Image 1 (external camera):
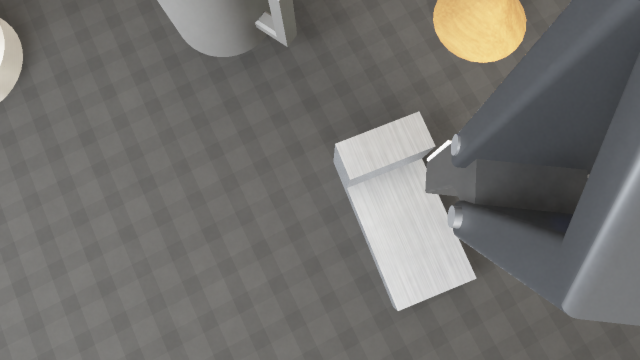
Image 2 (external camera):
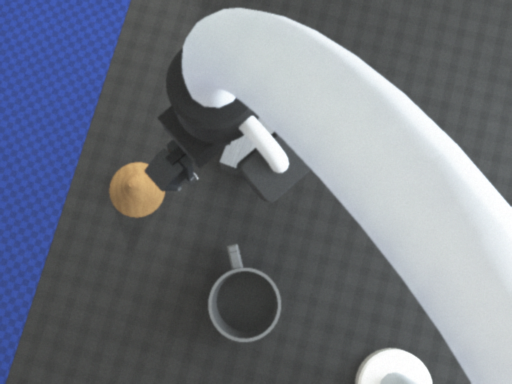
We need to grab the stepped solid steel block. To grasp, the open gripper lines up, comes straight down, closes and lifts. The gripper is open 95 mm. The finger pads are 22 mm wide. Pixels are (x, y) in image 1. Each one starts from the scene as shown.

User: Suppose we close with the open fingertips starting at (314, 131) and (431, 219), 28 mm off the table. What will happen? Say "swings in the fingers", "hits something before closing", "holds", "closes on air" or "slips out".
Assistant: swings in the fingers

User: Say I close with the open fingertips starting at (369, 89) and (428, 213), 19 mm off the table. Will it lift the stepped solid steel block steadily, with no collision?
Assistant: Yes.

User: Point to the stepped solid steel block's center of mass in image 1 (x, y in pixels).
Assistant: (395, 198)
